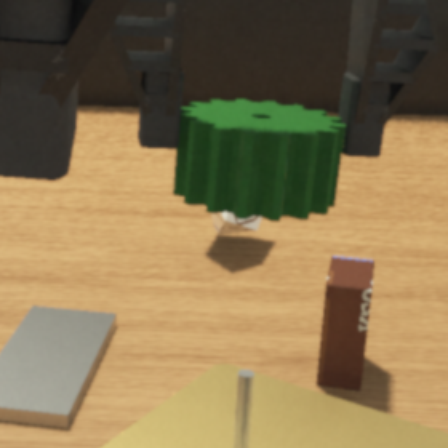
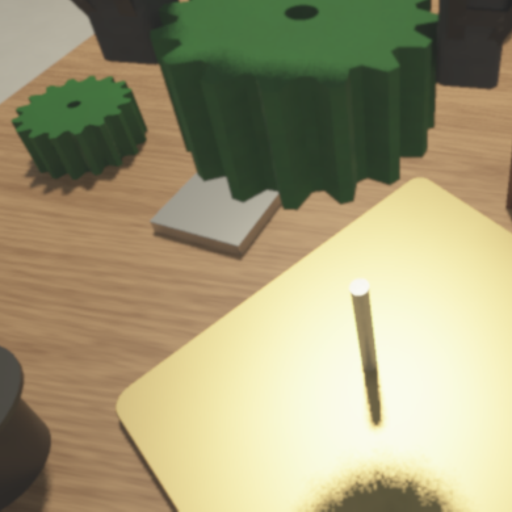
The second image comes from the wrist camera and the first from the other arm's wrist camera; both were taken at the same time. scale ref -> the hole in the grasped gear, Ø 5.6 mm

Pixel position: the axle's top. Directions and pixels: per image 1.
(246, 373)
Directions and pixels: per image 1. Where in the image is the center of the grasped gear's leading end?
(252, 195)
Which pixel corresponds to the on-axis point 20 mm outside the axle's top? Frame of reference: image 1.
(250, 313)
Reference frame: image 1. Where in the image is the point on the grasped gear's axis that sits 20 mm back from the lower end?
(260, 126)
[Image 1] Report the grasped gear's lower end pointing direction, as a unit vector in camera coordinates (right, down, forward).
[-0.05, 0.94, 0.33]
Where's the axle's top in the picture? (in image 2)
(359, 286)
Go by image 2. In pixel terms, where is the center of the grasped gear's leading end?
(314, 120)
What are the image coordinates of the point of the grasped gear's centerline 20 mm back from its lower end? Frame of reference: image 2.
(303, 27)
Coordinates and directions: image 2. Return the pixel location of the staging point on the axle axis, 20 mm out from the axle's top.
(352, 235)
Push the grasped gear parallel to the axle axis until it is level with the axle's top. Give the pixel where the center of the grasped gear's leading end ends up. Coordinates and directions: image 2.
(345, 302)
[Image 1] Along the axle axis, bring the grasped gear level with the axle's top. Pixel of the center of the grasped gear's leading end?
(240, 380)
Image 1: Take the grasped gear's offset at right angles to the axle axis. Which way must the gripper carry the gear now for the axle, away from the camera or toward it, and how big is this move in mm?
Away from the camera, 5.4 mm.
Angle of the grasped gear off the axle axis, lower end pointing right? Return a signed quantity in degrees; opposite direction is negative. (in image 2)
-2
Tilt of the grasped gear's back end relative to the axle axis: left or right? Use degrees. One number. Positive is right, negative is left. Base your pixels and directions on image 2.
2
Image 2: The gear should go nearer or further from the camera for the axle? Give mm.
Further, 3.9 mm.
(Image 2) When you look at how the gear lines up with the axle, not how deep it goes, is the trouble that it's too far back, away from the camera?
No
